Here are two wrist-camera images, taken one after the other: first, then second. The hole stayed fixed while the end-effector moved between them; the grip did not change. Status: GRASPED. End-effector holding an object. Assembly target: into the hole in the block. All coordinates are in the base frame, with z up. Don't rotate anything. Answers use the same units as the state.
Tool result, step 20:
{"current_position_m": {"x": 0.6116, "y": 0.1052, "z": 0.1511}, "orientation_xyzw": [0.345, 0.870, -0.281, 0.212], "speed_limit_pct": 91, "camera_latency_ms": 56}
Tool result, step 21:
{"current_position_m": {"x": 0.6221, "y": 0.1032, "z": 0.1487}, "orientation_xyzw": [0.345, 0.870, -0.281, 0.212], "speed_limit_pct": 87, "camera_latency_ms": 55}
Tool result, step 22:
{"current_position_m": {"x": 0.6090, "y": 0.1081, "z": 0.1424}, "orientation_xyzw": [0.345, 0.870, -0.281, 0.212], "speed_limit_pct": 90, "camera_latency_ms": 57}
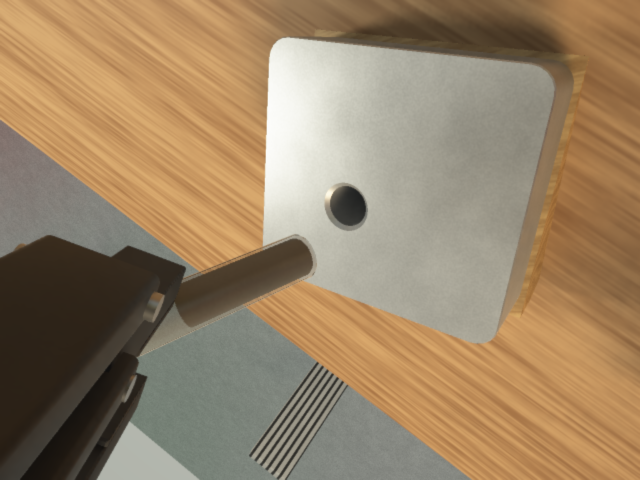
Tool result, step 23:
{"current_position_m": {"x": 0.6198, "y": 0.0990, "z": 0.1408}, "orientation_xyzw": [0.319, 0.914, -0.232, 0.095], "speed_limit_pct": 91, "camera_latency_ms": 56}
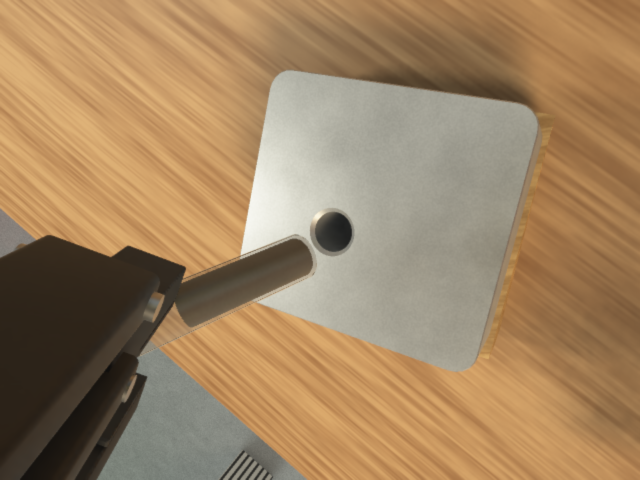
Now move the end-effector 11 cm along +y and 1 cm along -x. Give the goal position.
{"x": 0.6098, "y": 0.2090, "z": 0.1408}
